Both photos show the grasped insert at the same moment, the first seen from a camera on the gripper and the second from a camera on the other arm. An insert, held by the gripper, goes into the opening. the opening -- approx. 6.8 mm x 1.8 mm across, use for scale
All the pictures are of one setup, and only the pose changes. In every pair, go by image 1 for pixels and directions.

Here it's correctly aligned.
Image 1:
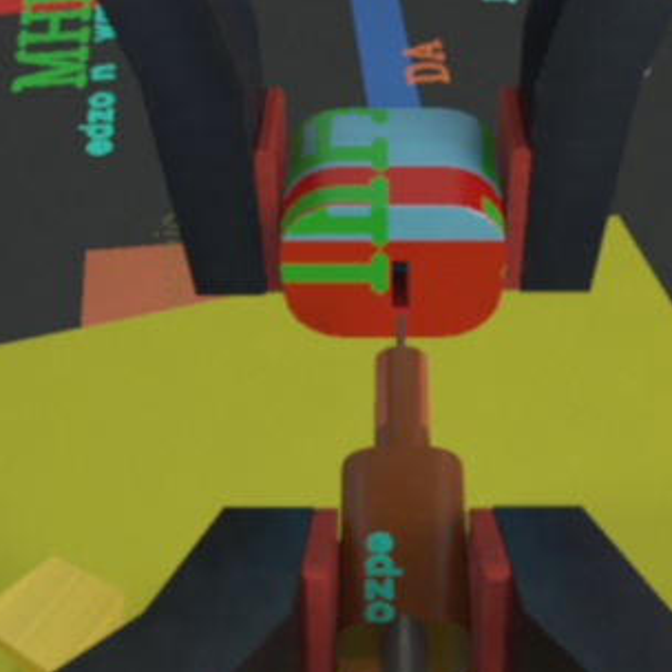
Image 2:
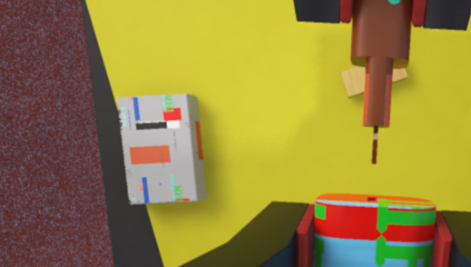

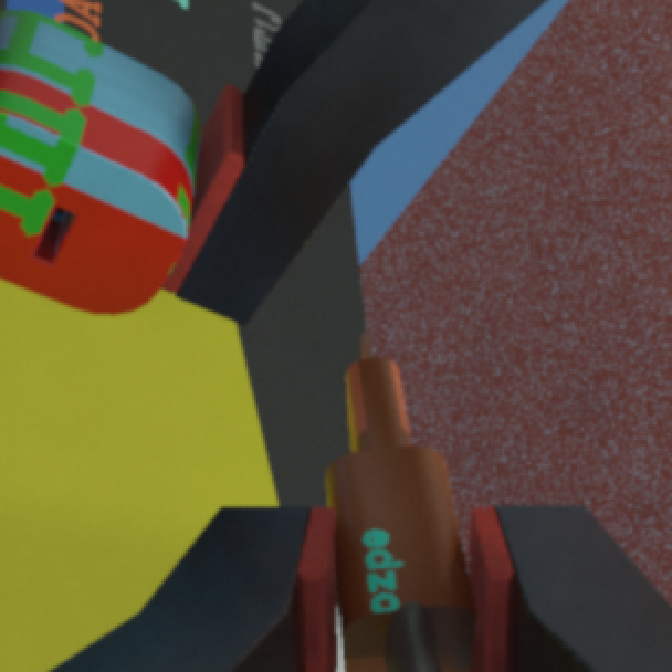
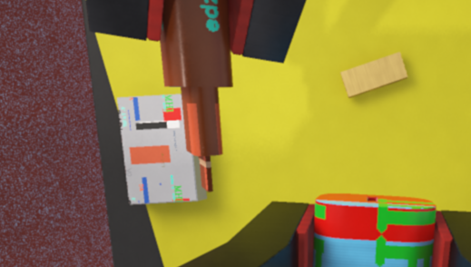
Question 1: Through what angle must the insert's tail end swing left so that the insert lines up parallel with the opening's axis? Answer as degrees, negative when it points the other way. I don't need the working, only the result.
5
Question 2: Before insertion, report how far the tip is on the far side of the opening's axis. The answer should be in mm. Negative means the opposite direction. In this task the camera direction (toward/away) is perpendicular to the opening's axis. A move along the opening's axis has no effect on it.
9.2
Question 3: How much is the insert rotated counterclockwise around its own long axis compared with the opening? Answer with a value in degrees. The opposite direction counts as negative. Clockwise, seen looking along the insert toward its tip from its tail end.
32
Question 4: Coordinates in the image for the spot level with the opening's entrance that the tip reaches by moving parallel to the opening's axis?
(365, 352)

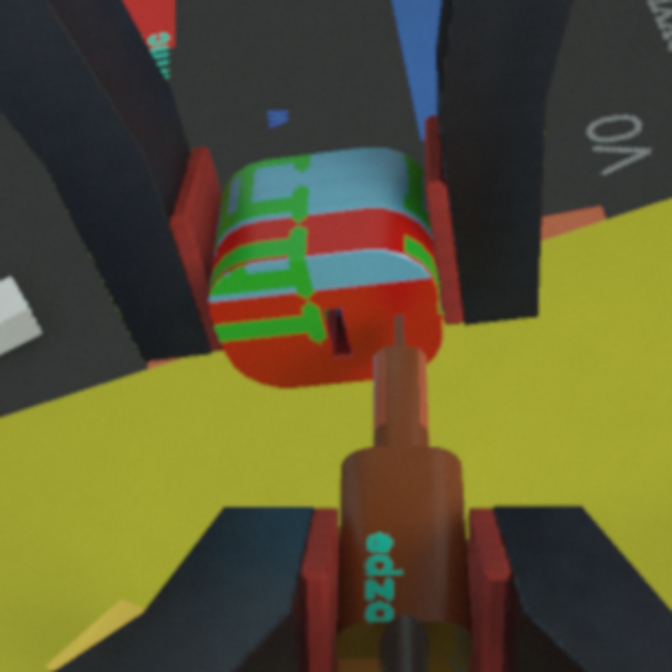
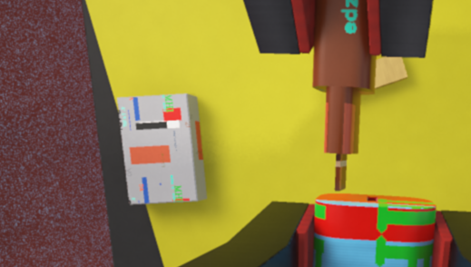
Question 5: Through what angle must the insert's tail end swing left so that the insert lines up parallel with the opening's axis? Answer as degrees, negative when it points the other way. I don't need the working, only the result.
0
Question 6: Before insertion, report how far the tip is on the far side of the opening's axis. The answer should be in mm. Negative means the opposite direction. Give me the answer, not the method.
-1.5
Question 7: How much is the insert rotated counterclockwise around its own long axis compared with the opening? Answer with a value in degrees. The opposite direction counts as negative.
-8
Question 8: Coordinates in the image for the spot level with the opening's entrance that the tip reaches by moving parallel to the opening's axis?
(398, 324)

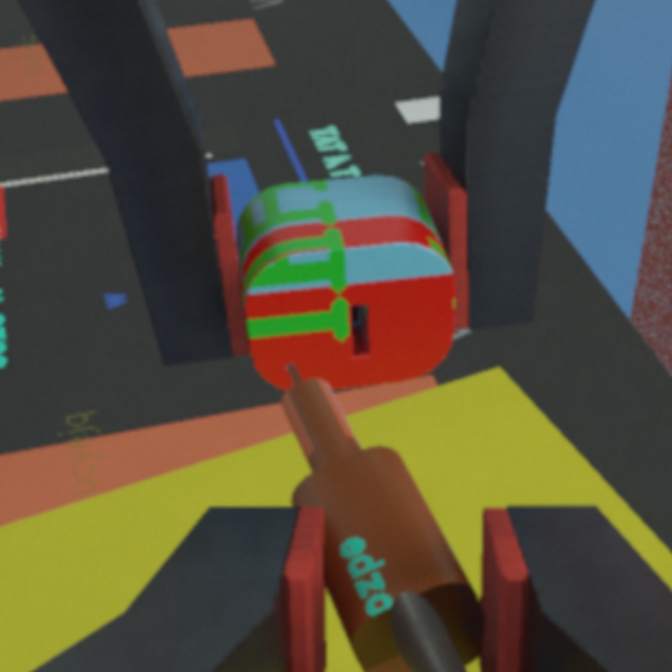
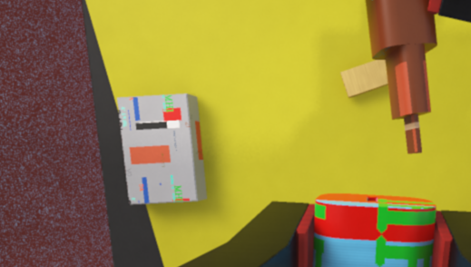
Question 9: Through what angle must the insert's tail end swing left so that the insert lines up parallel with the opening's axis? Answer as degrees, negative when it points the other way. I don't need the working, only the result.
10
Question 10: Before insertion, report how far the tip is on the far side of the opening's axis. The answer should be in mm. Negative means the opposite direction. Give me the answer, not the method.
-1.9
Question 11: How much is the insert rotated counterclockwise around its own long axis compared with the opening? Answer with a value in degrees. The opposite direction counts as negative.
15
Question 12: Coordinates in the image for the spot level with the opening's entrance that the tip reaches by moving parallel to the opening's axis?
(289, 332)

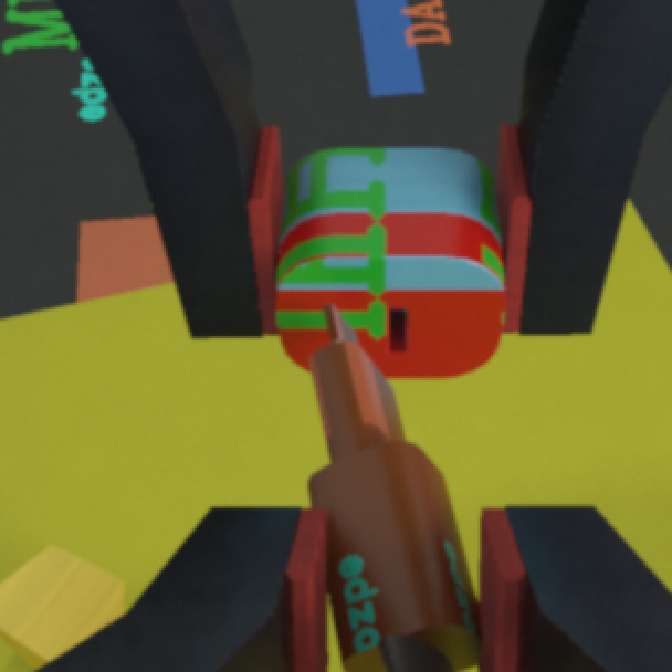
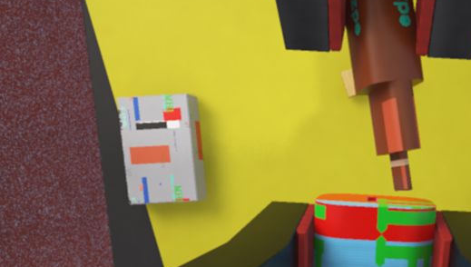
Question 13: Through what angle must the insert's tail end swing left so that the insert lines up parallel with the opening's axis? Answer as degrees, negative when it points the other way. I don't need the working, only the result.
11
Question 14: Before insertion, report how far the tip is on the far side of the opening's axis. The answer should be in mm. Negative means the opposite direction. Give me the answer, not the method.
-4.6
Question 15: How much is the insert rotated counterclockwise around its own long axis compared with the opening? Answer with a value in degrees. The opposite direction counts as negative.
24
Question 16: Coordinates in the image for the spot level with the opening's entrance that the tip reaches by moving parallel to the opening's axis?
(339, 300)

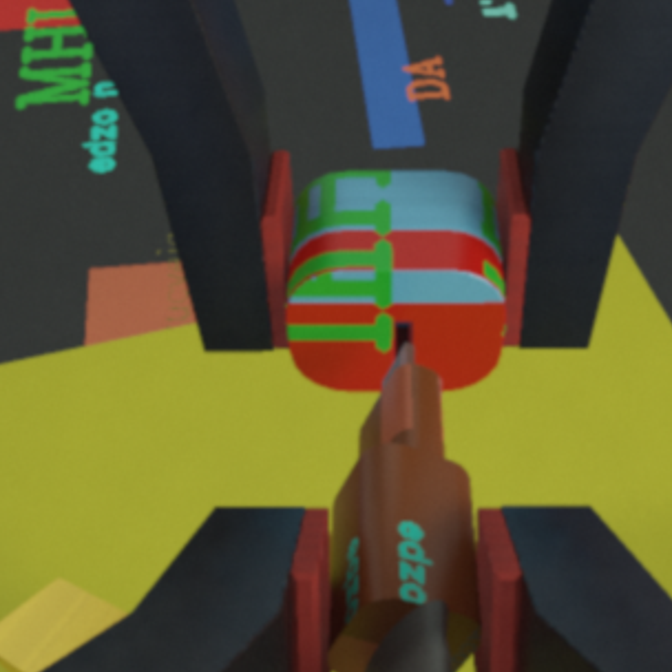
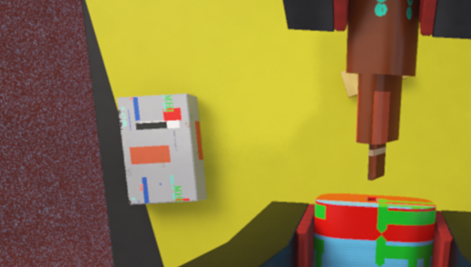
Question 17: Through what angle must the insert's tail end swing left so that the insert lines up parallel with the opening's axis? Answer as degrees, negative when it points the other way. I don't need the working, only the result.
0
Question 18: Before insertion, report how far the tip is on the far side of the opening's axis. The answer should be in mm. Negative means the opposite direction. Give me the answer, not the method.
-1.9
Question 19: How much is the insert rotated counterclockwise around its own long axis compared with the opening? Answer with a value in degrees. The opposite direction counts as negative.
-24
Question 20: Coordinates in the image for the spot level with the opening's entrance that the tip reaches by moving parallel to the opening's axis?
(397, 332)
